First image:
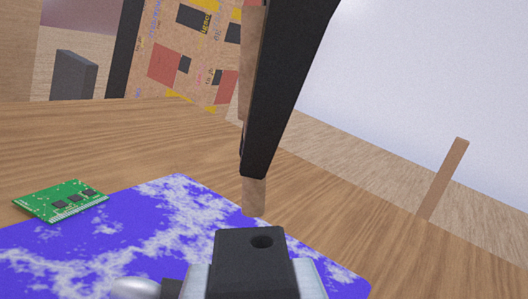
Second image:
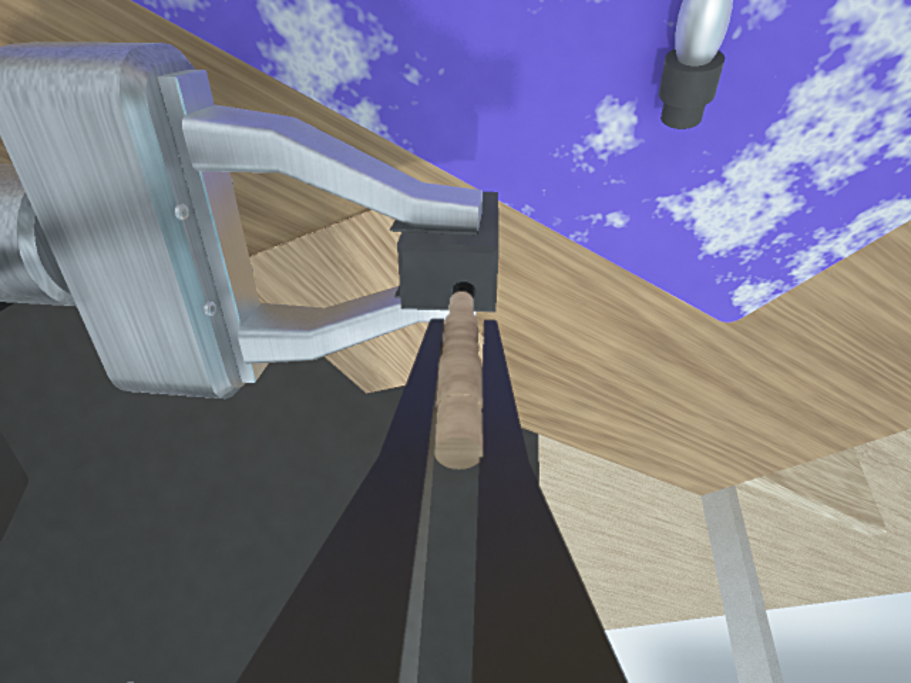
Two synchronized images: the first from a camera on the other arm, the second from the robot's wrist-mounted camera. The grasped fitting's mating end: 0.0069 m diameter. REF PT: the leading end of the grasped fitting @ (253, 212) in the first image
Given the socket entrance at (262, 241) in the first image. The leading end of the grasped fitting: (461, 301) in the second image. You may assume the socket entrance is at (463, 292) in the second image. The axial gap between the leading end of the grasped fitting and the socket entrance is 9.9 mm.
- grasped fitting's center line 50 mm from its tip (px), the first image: (259, 34)
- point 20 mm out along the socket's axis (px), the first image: (260, 180)
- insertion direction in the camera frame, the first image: [0.03, 0.94, 0.33]
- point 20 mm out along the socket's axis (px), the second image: (460, 326)
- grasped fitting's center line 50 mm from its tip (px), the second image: (459, 429)
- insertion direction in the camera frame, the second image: [0.06, -0.55, 0.84]
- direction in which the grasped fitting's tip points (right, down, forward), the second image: [0.02, -0.61, 0.80]
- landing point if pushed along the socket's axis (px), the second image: (463, 285)
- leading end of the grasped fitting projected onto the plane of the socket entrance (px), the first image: (254, 241)
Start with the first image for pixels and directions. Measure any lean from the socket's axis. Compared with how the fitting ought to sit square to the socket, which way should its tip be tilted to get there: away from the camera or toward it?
Away from the camera
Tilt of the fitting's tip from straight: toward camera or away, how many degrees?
Toward, 3°
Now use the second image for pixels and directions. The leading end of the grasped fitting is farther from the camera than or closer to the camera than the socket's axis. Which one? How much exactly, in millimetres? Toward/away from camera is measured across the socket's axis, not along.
closer, 2 mm
